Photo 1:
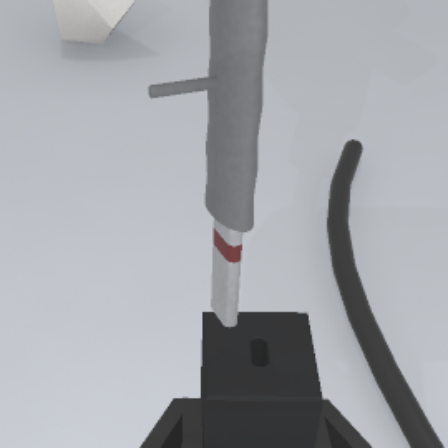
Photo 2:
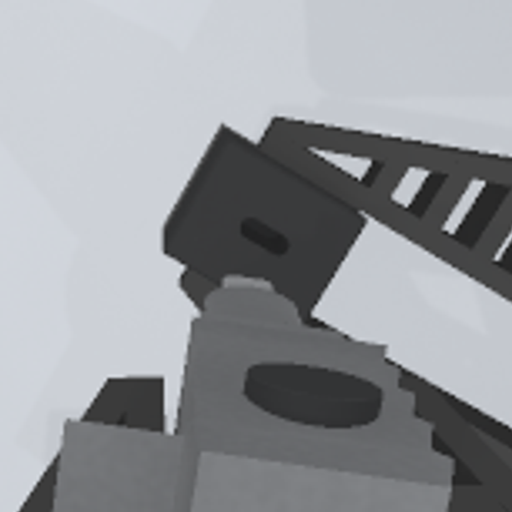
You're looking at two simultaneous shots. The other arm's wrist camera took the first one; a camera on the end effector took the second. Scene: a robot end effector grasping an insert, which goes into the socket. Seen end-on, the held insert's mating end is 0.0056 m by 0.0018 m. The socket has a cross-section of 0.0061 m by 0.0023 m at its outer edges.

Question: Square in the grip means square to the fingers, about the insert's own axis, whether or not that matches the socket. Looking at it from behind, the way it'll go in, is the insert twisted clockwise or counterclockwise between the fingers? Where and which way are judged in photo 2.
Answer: clockwise

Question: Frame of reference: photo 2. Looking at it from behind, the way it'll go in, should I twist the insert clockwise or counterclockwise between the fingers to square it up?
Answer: counterclockwise

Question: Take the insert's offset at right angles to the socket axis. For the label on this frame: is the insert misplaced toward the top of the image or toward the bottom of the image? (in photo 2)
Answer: Bottom

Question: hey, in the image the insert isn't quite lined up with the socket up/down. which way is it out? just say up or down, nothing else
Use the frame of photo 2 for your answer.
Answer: down

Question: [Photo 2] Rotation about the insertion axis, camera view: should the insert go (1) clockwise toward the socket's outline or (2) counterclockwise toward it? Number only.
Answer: 1

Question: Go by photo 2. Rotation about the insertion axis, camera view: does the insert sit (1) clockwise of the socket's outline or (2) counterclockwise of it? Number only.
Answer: 2

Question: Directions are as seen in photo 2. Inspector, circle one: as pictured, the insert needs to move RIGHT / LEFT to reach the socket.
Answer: Right
